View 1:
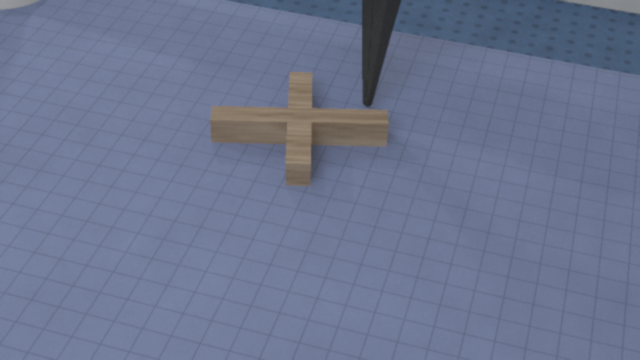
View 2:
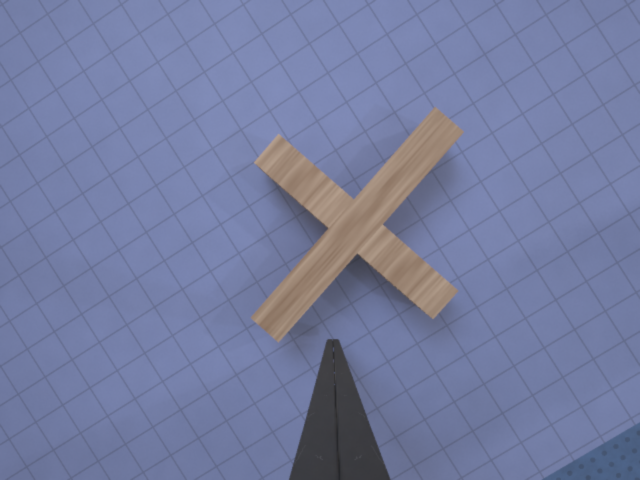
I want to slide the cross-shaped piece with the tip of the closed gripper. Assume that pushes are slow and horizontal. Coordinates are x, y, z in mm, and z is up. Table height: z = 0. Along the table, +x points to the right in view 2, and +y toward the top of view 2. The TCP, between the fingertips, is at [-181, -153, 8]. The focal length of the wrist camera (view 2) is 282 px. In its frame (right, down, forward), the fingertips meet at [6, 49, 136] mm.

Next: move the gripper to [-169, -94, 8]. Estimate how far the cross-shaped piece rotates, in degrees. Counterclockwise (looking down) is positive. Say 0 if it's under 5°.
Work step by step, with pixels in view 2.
The push goes from [332, 342] to [358, 220].
In view 2, it goes mostly up.
The center of mass is at [353, 226].
The push's line passes through the center of mass.
Pushing up, through the center of mass, slides it with almost no turn.
Answer: 0
